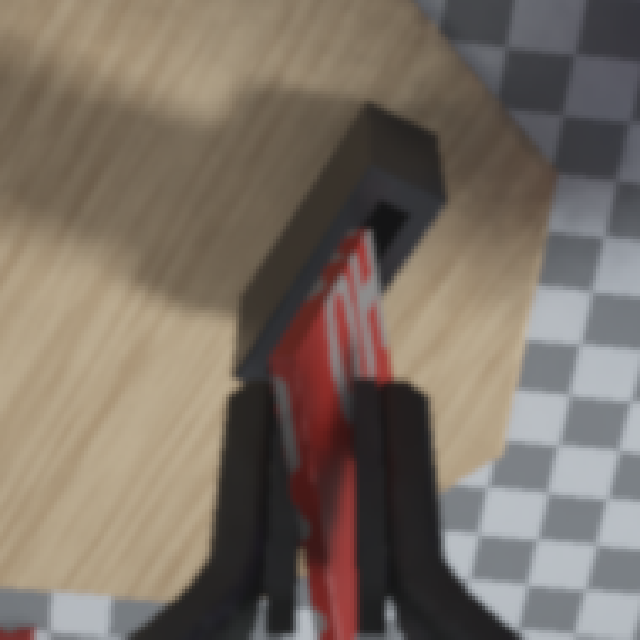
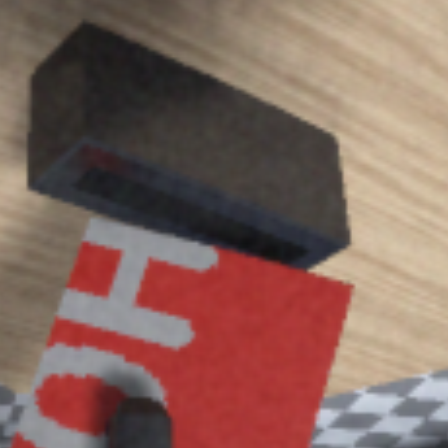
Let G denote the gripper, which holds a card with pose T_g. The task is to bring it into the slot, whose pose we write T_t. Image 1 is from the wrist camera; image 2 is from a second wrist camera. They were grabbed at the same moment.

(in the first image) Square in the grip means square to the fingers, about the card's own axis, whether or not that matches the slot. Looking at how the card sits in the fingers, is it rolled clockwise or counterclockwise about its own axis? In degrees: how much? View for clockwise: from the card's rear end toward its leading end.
Counterclockwise, 10 degrees
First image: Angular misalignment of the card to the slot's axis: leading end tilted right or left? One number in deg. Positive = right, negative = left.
12
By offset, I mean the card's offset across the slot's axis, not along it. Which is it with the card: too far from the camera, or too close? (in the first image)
Too far from the camera, 1.3 mm.
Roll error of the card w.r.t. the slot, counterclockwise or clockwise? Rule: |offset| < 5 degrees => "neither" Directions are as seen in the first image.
Counterclockwise
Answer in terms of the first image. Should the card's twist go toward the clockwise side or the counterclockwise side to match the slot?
clockwise
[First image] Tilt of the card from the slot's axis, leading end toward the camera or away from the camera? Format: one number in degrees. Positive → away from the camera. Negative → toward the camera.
18
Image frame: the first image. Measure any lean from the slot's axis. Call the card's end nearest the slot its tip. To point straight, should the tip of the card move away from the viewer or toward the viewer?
toward
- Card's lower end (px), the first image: (378, 344)
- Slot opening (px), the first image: (336, 295)
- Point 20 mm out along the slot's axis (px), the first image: (336, 439)
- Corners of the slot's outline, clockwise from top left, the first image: (380, 198), (412, 214), (295, 386), (264, 372)
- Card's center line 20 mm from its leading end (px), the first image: (338, 437)
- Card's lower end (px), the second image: (221, 252)
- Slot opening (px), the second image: (197, 219)
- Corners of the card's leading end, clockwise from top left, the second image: (91, 215), (354, 283), (353, 292), (95, 224)
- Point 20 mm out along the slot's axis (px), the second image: (207, 416)
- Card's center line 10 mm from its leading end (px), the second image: (188, 356)
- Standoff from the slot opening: 6.1 mm
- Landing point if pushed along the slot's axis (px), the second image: (217, 194)
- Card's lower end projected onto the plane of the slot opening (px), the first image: (376, 304)
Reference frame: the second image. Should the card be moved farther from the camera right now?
Yes
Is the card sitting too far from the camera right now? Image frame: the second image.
No
